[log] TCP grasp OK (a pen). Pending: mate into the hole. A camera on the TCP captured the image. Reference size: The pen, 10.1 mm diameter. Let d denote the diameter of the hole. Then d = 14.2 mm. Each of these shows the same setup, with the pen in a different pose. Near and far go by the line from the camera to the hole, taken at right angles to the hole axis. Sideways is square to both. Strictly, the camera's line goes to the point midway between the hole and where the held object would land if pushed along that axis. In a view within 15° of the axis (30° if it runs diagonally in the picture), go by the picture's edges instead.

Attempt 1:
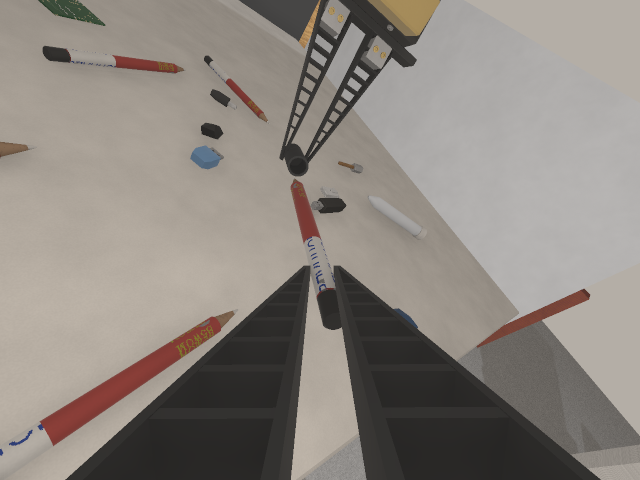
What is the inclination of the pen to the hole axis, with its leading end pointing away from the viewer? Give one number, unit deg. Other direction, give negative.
-1.4
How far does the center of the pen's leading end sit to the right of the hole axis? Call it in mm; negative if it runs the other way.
-6.5
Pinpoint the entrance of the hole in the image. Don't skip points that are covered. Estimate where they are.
[298, 166]

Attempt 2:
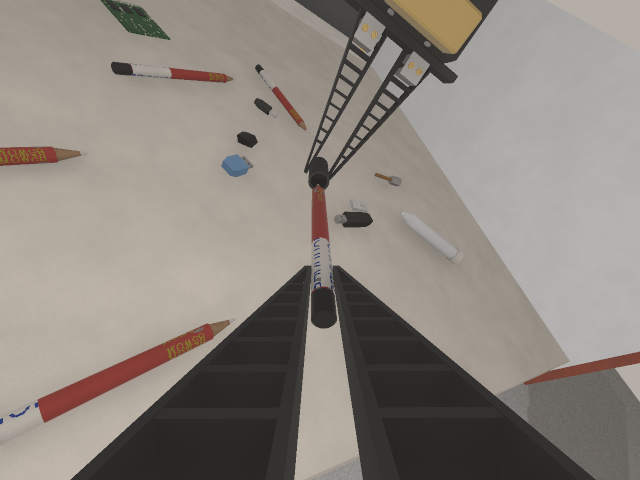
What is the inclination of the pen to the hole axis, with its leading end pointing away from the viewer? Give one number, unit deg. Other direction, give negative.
1.2
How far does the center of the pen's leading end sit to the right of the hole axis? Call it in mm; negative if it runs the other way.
-0.7
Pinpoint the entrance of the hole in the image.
[318, 181]

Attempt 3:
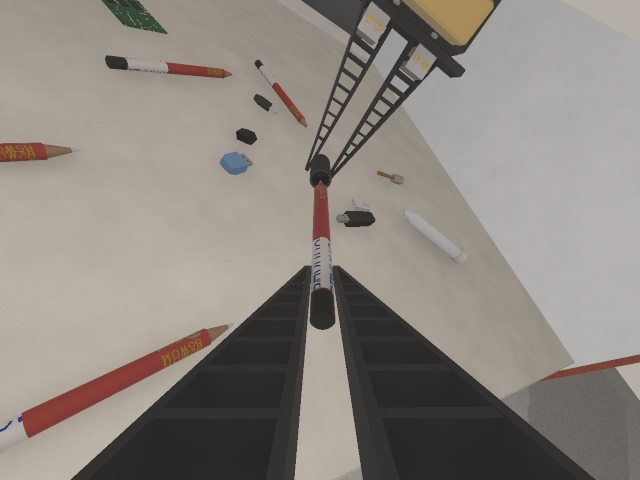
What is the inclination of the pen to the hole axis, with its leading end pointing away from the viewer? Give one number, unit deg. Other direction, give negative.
0.0
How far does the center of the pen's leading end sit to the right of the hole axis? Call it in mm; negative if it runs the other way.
0.0
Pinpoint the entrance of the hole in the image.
[320, 179]

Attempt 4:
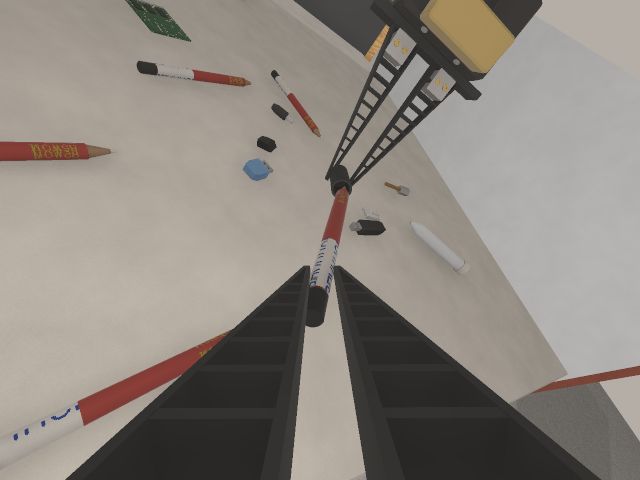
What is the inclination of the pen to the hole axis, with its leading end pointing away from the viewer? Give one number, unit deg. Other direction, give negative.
3.1
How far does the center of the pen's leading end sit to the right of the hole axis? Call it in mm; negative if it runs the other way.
2.9
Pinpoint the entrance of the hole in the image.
[341, 189]

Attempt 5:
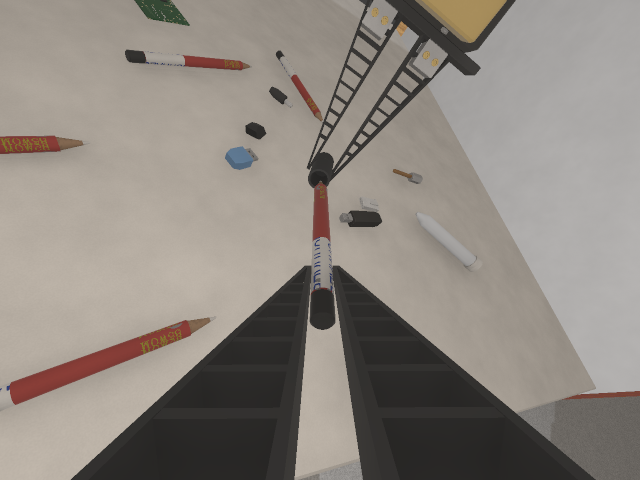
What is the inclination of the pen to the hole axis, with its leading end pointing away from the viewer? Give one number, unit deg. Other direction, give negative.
3.9
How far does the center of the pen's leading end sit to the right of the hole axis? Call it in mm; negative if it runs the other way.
1.7
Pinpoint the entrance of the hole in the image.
[318, 179]

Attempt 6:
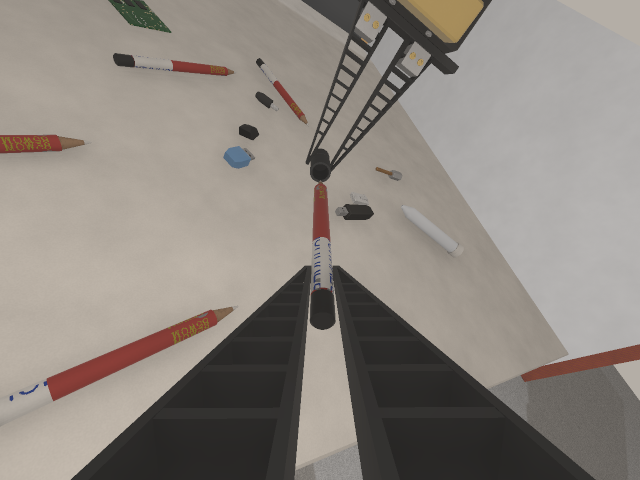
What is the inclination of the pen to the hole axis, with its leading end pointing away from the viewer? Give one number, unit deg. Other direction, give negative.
0.0
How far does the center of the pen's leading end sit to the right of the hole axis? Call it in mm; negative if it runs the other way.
-0.1
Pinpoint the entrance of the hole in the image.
[320, 172]

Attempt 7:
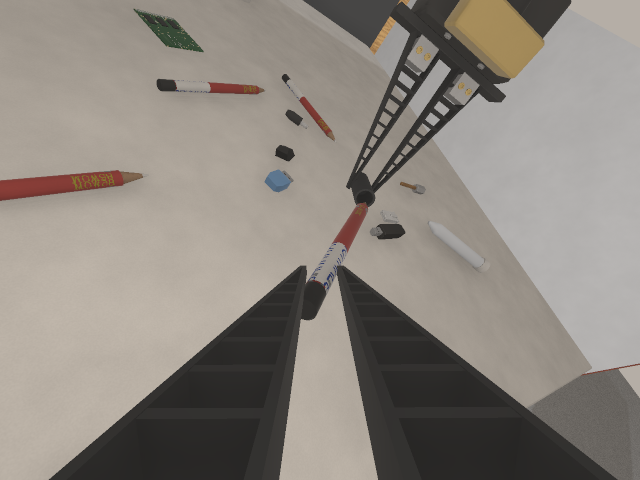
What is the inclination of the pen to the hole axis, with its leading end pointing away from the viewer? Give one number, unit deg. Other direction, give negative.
14.9
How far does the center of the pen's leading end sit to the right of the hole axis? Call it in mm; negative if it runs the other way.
-0.6
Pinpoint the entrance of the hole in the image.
[364, 198]

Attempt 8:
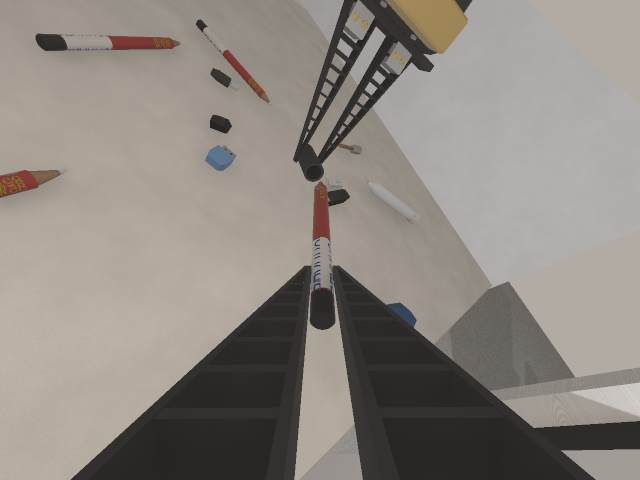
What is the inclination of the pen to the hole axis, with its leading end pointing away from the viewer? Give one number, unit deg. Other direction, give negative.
14.8
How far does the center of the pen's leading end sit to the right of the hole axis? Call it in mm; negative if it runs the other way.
1.9
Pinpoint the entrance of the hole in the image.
[314, 172]
